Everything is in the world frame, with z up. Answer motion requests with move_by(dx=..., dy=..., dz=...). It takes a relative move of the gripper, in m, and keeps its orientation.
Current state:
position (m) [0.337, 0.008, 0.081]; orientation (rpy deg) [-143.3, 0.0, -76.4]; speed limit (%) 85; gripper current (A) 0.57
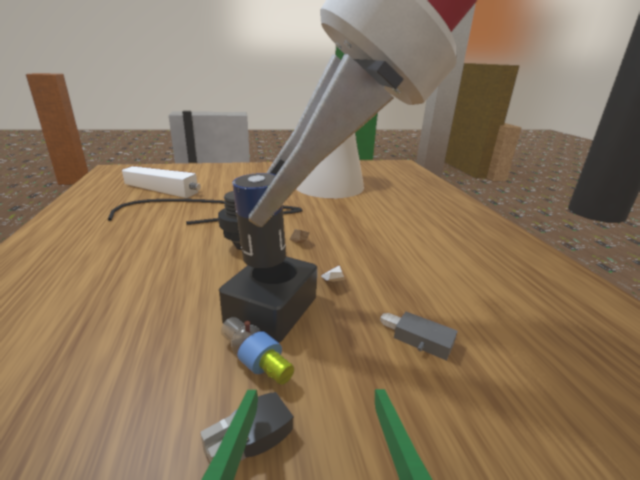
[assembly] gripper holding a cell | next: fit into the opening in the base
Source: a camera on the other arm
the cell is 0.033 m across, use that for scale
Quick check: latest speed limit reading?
85%
